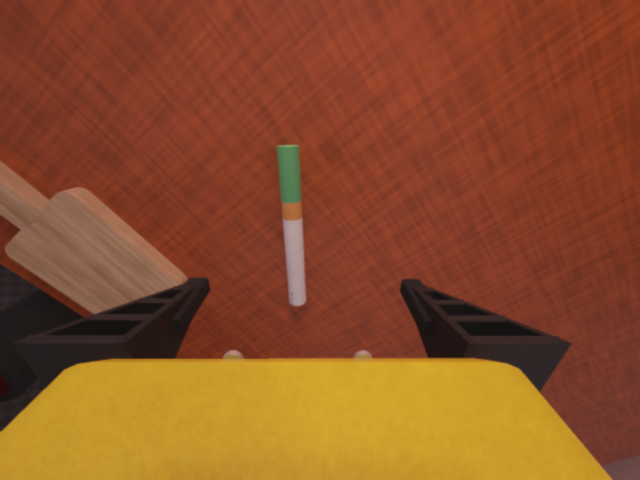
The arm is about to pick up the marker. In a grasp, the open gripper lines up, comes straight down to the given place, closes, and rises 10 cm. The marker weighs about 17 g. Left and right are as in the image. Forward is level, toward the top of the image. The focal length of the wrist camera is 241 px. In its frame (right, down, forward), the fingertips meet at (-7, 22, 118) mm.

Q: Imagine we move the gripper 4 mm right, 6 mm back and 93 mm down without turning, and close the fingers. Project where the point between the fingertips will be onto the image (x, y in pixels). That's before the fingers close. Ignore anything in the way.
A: (314, 225)

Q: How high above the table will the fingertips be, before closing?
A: 4 mm

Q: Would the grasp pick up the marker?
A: Yes
